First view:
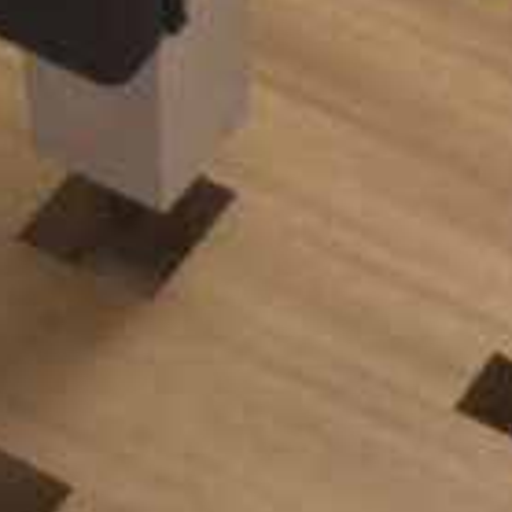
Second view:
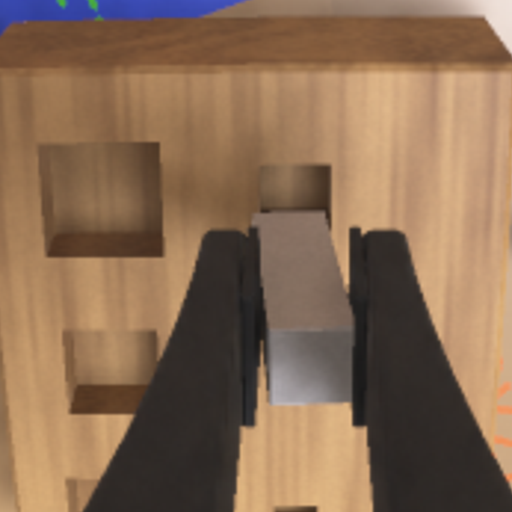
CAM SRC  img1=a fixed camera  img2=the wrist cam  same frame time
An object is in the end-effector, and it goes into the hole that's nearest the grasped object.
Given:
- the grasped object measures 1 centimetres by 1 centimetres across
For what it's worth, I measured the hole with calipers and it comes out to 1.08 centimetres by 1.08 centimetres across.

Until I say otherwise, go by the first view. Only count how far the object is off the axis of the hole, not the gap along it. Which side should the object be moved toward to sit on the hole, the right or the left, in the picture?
left
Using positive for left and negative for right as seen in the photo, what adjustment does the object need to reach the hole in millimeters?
+1.5 mm
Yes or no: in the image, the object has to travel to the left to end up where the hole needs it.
Yes
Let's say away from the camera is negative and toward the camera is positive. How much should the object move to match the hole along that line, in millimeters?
-2.6 mm
